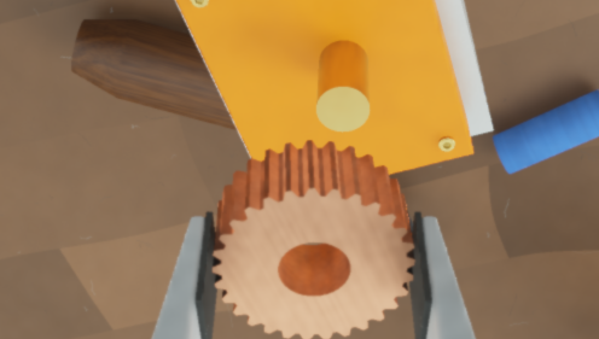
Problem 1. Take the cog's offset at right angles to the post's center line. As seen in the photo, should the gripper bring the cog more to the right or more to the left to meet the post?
It should bring it more to the right.
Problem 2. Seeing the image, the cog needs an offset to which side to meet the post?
The right
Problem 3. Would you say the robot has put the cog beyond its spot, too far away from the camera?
No
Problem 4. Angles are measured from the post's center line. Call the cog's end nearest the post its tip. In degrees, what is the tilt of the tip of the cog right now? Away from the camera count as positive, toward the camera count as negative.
+1.8°
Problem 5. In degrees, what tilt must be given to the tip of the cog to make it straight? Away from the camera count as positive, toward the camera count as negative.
-1.8°
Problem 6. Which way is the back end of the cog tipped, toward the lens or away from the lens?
Toward the lens
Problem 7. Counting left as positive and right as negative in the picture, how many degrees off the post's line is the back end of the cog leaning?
-3.7°
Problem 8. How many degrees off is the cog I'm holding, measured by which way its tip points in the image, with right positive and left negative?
-3.7°
